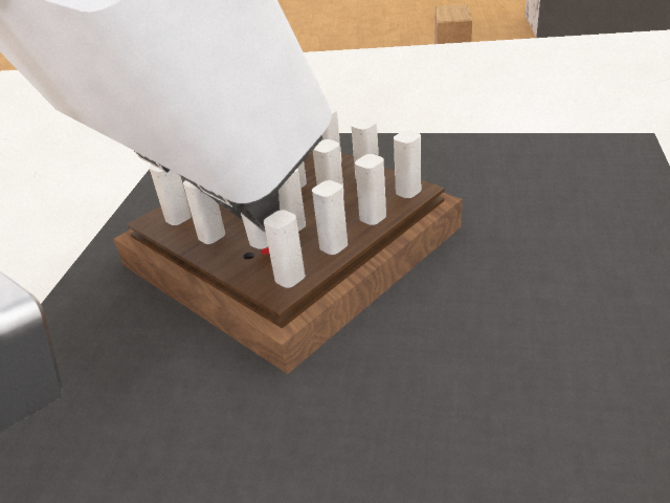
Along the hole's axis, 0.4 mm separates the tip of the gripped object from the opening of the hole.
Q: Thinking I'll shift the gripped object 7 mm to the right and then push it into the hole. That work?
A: Not yet. That move goes the wrong way. Tilt the gripped object's upper end 4° to the right and 5° toward the viewer, pivoting on its tip. Move the gripped object 7 mm to the left. Then slide it straight in.
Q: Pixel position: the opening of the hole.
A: (248, 255)
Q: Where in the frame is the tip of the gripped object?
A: (266, 251)
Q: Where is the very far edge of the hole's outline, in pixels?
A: (248, 252)
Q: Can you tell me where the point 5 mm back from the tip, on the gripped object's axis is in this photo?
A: (264, 240)
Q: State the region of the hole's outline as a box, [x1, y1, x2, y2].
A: [243, 252, 254, 259]
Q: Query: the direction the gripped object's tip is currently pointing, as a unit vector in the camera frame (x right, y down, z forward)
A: [0.17, 0.82, 0.54]
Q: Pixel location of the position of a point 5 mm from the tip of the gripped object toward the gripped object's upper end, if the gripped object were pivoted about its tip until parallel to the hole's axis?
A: (264, 241)
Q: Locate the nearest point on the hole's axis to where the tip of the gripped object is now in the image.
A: (248, 255)
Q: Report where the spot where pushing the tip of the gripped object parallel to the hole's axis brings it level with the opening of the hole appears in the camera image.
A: (267, 252)
